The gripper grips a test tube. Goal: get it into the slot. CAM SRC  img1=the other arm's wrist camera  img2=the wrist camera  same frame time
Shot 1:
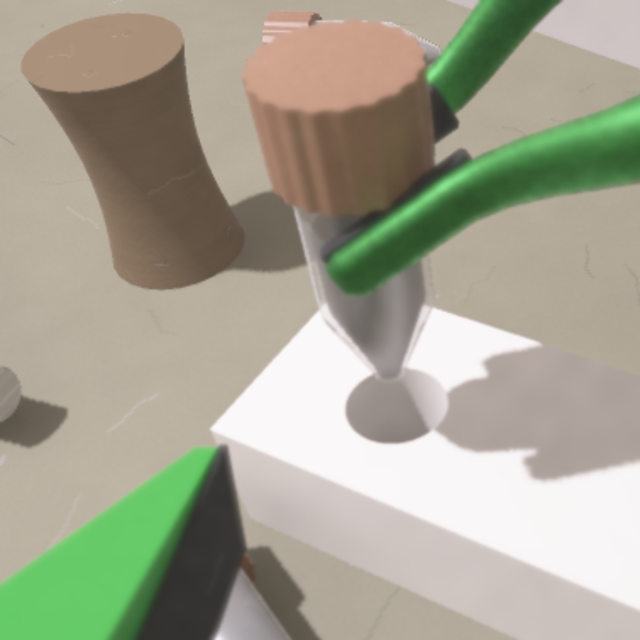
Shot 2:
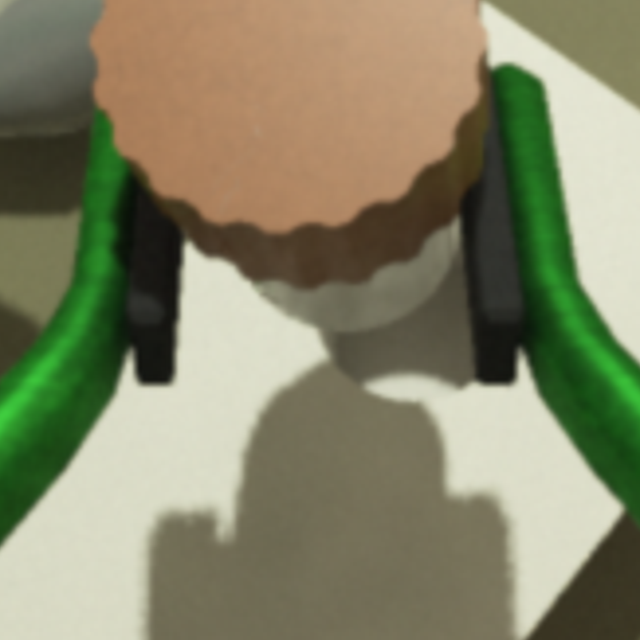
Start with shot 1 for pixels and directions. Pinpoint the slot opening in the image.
(396, 404)
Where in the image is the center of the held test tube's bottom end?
(390, 374)
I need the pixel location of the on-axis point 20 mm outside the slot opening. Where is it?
(380, 316)
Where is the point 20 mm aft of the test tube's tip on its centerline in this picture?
(372, 273)
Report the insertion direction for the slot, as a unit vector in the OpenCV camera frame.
[0.05, 0.62, 0.78]
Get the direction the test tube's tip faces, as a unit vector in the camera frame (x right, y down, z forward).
[0.05, 0.63, 0.78]
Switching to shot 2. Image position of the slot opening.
(412, 296)
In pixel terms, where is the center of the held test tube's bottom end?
(360, 265)
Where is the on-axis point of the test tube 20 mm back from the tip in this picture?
(337, 196)
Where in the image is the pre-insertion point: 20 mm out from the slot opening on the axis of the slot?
(398, 238)
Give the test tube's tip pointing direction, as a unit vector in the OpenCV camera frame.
[0.16, 0.40, 0.90]
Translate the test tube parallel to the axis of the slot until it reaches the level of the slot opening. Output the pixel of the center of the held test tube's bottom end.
(370, 295)
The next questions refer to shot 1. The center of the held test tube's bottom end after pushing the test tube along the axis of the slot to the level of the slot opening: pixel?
(398, 420)
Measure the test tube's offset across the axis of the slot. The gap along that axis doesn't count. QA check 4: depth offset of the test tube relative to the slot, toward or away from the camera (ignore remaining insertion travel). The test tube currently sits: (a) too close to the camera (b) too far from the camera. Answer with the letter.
a
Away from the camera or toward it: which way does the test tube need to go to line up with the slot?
away
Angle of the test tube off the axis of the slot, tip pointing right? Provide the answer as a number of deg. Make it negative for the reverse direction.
0
